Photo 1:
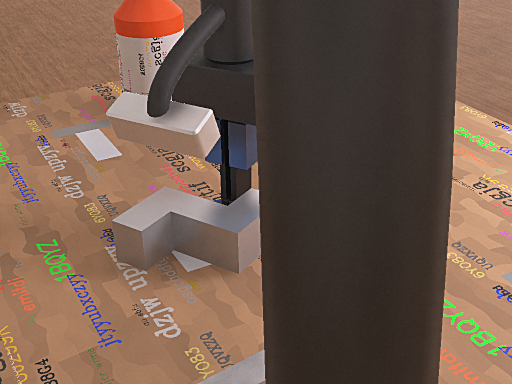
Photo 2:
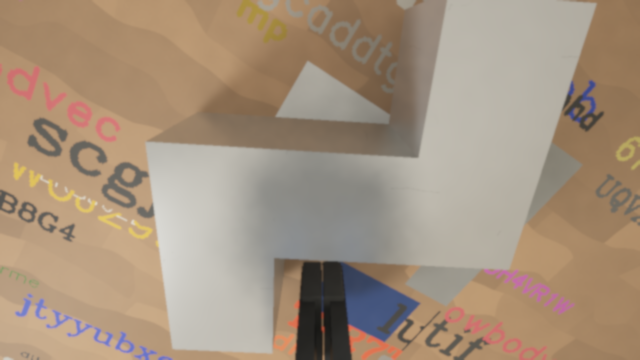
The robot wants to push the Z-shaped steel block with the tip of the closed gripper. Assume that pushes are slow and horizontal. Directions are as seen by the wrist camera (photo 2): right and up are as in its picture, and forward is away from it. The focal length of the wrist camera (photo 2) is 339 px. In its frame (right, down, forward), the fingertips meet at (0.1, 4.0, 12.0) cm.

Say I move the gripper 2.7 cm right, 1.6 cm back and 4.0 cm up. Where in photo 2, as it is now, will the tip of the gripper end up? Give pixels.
(408, 180)

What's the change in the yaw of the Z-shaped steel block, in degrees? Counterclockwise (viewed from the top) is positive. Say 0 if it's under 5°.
17

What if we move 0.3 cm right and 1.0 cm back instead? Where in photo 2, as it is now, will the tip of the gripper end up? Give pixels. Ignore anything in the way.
(331, 303)
